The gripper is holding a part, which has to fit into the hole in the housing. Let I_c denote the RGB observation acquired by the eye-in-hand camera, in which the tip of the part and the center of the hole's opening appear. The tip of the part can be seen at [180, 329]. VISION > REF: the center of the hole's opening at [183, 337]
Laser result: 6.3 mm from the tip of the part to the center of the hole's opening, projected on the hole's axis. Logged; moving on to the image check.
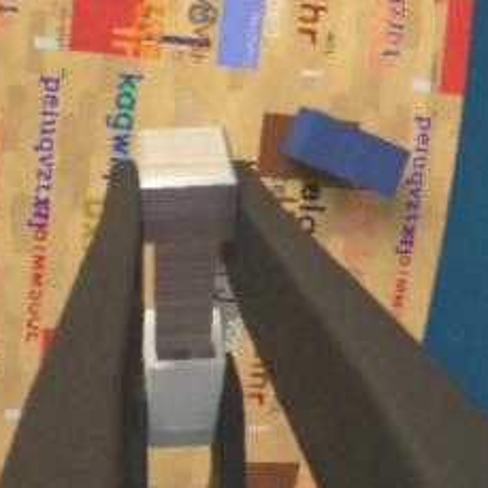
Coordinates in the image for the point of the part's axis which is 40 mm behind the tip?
[184, 190]
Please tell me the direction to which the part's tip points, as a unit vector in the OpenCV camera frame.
[0.05, 0.81, 0.59]
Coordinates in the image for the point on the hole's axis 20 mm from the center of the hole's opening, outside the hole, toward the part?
[187, 276]
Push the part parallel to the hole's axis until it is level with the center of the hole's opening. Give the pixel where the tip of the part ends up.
[179, 347]
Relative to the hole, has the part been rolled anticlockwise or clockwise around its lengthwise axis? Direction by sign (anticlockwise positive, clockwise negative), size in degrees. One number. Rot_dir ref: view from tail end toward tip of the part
0
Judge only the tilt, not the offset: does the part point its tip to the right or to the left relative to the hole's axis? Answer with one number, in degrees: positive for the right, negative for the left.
1
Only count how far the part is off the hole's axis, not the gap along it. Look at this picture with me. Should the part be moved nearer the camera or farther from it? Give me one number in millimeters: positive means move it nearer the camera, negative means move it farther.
-3 mm
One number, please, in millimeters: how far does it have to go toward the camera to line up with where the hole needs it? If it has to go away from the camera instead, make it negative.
-3 mm
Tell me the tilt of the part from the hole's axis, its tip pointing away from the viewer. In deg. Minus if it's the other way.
0
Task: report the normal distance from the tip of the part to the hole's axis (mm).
3 mm
